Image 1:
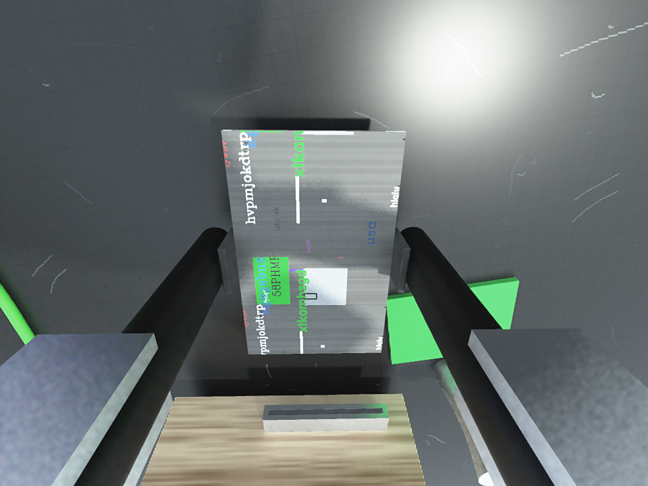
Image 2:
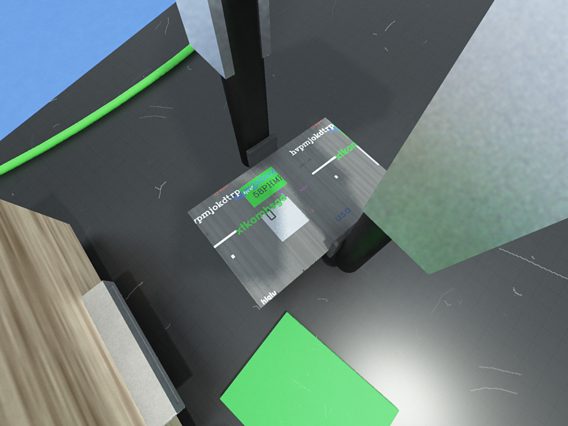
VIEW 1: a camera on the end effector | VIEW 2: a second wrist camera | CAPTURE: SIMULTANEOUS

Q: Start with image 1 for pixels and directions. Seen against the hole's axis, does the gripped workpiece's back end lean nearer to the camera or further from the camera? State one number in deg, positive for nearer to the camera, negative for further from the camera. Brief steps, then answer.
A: Tip at (315, 353)
50 mm back along its center line: (314, 241)
If it were straight, that would be at (315, 249)
The difference has a component of 8.5 px further from the camera
At about 1.58 px/mm, that's 8.5 / 1.58 = 5.4 mm
Its back end leans asin(5.4 / 50) = 6° that way, so its tip points nearer to the camera
Answer: -6

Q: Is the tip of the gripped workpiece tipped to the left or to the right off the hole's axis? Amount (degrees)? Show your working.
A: Tip at (315, 353)
50 mm back along its center line: (314, 241)
If it were straight, that would be at (315, 249)
The difference has a component of 1.2 px to the left
At about 3.0 px/mm, that's 1.2 / 3.0 = 0.4 mm
Its back end leans asin(0.4 / 50) = 0° that way
Answer: 0°

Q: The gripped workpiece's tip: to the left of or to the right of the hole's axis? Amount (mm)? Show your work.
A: Tip at (315, 353), hole at (326, 411)
Gap along the axis ≈ 44.5 mm
Pushed straight in, it lands at (315, 415)
Its miss has a component of 10.9 px to the left
Scale that way ≈ 2.07 px/mm
Offset = 10.9 / 2.07 = 5.3 mm
Answer: Left, 5.3 mm

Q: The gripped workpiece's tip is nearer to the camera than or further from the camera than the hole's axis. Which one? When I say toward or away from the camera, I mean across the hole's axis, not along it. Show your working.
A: Image 1: tip at (315, 353), hole at (326, 411)
Image 2: tip at (221, 257), hole at (141, 340)
Let g be the gap along the axis, d the offset away from image 1's camera, and s the offset to the right in image 1
s ≈ -5.3 mm
In image 1 it looks 20.8 mm out along the axis: 0.51 g + 0.86 d + 0.03 s = 20.8
In image 2 it looks 40.0 mm out along the axis: 0.9 g + 0.41 d - 0.14 s = 40.0
Solving: g = 44.6 mm, d = -2.1 mm
Answer: Nearer
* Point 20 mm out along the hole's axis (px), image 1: (326, 385)
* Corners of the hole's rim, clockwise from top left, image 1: (268, 409), (382, 407), (383, 413), (268, 415)
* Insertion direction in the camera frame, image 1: [-0.02, 0.85, 0.52]
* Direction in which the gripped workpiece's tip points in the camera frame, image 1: [-0.01, 0.91, 0.42]
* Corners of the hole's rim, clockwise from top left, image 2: (108, 285), (112, 285), (179, 402), (176, 405)
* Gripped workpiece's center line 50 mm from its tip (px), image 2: (309, 190)
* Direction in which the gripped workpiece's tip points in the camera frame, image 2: [-0.77, 0.59, -0.26]
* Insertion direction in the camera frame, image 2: [-0.76, 0.63, -0.15]
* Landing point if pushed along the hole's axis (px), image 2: (132, 329)
